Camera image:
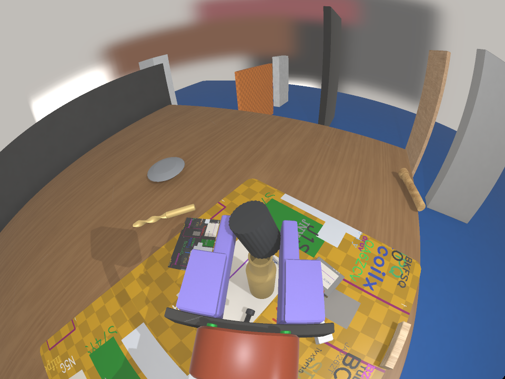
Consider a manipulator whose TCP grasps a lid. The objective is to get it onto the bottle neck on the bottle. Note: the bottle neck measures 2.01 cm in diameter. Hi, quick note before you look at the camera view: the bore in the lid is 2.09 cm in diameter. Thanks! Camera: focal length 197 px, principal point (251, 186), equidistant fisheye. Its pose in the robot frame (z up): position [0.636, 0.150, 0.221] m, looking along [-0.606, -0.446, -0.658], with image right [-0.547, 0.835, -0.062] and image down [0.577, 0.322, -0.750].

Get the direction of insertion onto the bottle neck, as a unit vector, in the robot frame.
[0.00, 0.00, -1.00]
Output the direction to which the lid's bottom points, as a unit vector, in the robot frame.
[-0.15, 0.29, -0.94]
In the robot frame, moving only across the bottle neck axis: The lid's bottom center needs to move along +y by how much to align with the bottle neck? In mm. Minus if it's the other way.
-3
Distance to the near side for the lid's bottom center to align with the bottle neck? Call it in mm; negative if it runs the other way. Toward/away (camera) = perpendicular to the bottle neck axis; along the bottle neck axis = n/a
0
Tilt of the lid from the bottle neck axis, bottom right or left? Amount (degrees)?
Right, 19 degrees
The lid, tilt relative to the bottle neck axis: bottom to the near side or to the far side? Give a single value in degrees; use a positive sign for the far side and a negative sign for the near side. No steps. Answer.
-2
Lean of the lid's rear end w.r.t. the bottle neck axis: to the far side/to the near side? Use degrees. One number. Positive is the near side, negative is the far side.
-2
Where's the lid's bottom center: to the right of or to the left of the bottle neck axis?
Right
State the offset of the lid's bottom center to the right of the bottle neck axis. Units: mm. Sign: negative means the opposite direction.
4
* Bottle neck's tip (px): (260, 255)
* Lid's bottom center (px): (264, 242)
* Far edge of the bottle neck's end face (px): (260, 245)
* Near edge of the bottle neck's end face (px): (260, 266)
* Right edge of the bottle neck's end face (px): (272, 255)
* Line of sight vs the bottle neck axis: 28 degrees
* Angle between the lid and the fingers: 90 degrees
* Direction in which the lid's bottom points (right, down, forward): [0.38, 0.71, 0.58]
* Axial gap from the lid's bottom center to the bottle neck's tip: 20 mm
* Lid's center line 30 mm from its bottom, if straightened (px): (264, 216)
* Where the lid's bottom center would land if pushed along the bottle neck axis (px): (265, 255)
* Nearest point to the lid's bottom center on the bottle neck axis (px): (259, 242)
